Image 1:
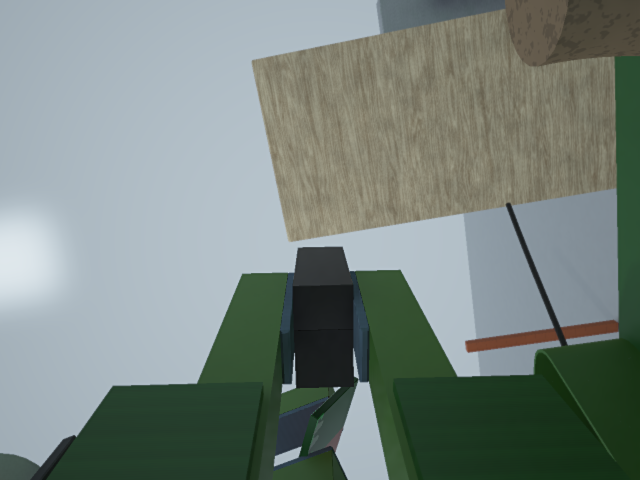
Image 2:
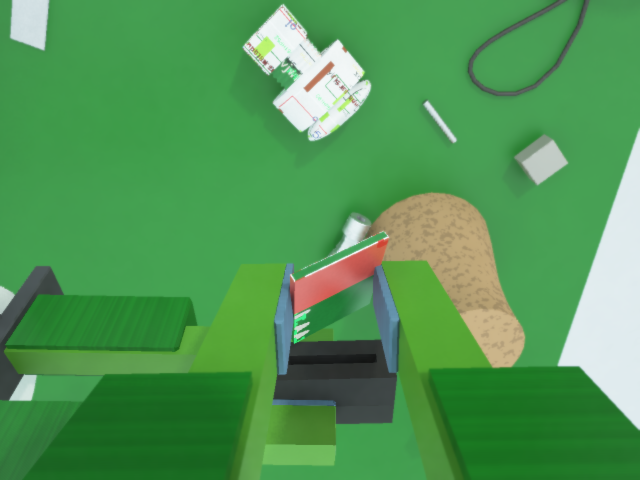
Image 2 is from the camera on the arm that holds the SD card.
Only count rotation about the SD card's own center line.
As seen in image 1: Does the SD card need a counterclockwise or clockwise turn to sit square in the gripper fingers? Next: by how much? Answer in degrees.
counterclockwise, 30.2°
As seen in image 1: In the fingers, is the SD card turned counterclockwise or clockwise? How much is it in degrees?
clockwise, 30.2°
